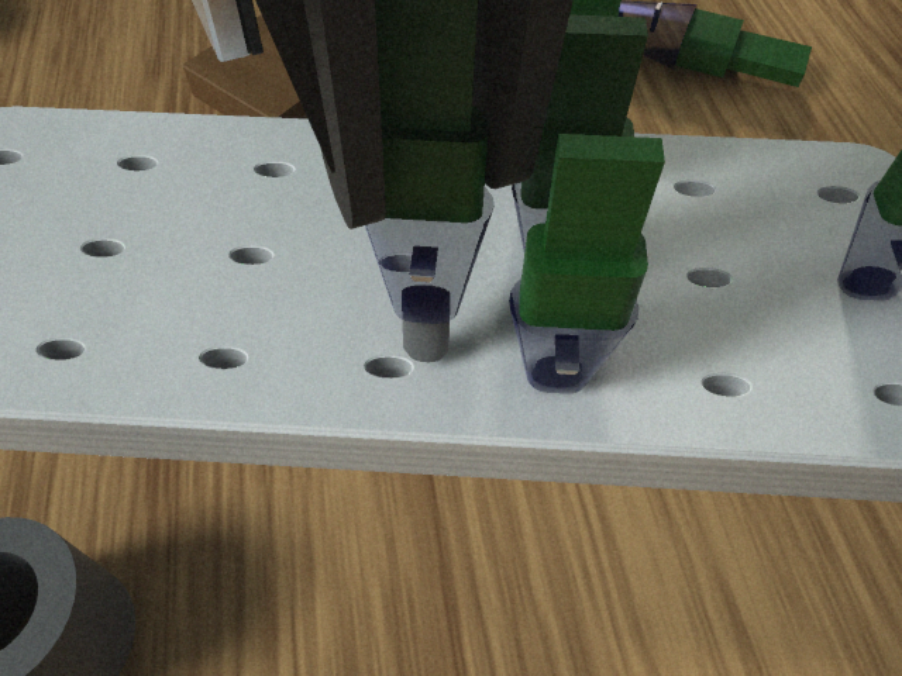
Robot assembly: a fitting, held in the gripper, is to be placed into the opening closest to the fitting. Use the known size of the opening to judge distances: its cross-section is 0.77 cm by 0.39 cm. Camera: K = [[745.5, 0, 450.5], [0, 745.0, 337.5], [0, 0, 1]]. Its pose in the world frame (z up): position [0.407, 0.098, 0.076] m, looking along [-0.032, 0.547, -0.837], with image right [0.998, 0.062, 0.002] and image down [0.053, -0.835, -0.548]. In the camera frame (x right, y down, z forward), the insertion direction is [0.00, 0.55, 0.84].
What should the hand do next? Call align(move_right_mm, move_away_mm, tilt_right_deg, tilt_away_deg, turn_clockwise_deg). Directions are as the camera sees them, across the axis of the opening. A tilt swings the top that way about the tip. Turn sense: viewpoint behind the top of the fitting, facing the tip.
align(-6.2, -0.4, -2, -10, 0)
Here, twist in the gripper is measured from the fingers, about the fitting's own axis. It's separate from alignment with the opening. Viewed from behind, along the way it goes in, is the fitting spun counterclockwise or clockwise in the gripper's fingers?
clockwise
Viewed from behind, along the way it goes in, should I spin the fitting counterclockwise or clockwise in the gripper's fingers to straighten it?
counterclockwise
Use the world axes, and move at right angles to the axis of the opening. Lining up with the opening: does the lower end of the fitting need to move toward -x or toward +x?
-x
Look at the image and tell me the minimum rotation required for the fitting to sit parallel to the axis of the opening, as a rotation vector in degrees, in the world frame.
[10, -1, 0]
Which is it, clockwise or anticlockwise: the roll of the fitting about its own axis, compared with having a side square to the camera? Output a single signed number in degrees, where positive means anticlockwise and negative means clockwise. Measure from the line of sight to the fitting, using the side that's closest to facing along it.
-5
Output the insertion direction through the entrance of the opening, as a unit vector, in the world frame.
[0.00, 0.00, -1.00]
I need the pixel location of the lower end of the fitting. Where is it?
(425,356)
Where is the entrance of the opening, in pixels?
(389,366)
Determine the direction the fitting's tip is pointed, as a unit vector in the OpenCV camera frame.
[-0.02, 0.68, 0.73]
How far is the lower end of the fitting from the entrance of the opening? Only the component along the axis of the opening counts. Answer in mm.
1.5 mm
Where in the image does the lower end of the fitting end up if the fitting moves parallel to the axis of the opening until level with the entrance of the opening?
(426,361)
